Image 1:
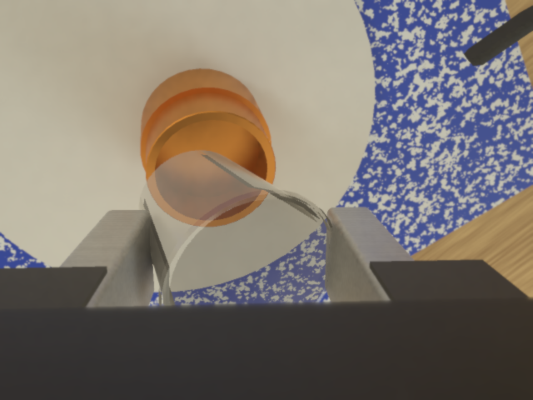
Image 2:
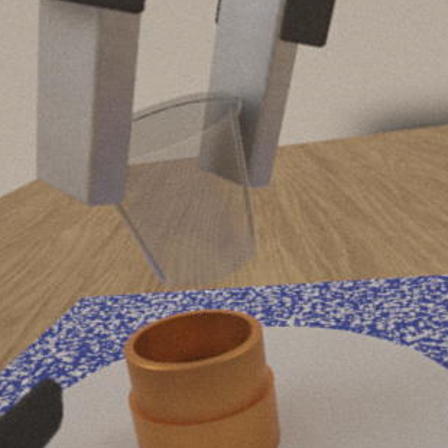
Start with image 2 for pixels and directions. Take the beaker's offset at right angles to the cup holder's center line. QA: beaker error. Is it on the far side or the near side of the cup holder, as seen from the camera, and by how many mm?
Far side, 2.8 mm
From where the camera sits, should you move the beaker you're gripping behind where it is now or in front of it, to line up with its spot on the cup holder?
In front
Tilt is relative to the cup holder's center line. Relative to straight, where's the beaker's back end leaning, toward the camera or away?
It's leaning toward the camera.
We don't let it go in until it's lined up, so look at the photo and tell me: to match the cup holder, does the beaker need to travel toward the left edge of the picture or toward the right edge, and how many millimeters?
Toward the left edge, 8.4 mm
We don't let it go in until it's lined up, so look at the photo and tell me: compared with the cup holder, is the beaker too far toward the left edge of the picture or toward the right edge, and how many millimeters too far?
Toward the right edge, 8.4 mm
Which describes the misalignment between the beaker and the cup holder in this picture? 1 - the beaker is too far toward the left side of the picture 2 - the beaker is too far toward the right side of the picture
2
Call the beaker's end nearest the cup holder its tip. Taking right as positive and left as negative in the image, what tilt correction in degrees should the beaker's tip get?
-11°
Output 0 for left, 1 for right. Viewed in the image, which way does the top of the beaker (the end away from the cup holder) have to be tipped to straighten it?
1
